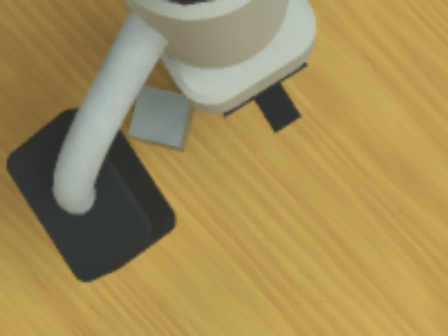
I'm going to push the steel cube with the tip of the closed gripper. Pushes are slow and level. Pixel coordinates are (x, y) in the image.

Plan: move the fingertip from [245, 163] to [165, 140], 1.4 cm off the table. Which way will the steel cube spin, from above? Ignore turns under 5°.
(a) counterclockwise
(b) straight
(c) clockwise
c
